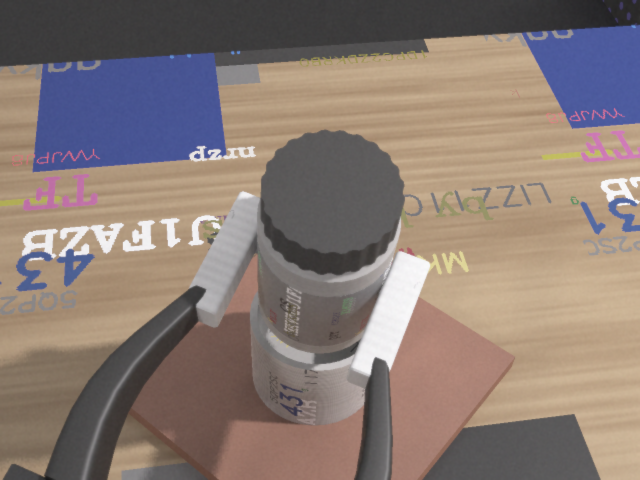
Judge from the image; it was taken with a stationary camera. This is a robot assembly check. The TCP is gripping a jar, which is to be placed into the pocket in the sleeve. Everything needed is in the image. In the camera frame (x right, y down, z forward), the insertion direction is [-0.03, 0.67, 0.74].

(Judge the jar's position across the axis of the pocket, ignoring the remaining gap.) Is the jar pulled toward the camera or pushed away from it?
pulled

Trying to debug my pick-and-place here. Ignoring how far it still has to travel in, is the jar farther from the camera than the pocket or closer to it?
Closer

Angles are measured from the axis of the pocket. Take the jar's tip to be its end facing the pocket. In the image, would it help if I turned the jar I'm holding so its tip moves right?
Yes

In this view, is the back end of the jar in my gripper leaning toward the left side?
No

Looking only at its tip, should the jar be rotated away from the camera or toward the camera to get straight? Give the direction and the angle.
Toward the camera, 13.9°

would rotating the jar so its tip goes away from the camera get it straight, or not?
no
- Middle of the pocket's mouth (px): (317, 313)
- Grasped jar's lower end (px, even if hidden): (318, 299)
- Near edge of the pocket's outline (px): (314, 364)
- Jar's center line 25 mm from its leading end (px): (322, 264)
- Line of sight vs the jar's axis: 24.3°
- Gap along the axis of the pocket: 12.8 mm
